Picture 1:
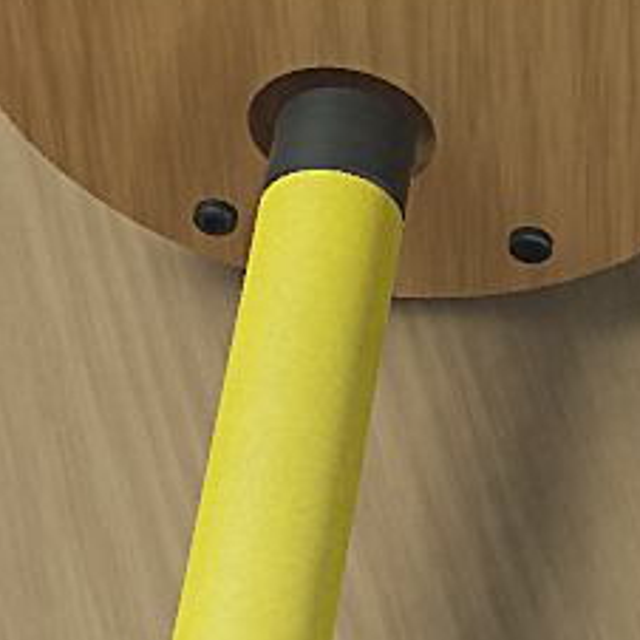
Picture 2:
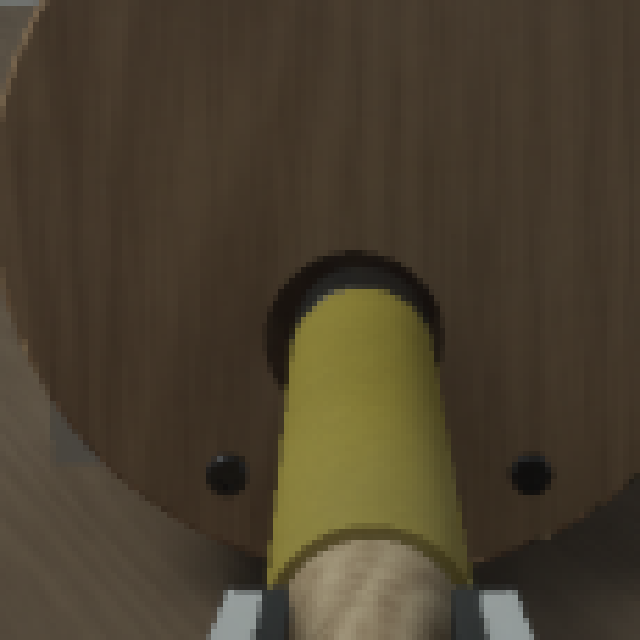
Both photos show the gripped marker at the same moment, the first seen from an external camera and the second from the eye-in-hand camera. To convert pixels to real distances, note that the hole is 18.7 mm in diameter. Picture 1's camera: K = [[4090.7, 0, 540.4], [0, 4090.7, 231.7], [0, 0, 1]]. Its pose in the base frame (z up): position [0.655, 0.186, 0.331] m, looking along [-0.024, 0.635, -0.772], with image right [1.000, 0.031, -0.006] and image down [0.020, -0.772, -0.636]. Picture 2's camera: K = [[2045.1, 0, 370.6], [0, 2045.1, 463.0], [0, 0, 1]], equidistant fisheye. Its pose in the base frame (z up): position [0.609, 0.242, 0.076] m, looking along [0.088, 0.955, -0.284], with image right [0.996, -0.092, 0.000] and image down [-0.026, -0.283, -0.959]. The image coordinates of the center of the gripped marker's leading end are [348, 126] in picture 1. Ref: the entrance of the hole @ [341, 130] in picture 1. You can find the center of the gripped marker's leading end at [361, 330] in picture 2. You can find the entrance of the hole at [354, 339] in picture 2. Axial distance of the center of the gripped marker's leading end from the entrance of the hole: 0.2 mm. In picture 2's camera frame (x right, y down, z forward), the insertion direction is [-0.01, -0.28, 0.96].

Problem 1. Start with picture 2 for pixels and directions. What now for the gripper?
It's lined up and straight, so slide it straight in.
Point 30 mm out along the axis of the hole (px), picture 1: [294, 372]
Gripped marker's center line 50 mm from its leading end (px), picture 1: [270, 546]
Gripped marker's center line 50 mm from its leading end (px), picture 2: [365, 474]
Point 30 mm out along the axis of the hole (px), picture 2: [353, 415]
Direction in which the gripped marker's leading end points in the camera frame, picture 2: [-0.01, -0.29, 0.96]
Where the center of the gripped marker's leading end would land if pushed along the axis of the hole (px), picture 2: [361, 330]
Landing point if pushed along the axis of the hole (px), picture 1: [348, 124]
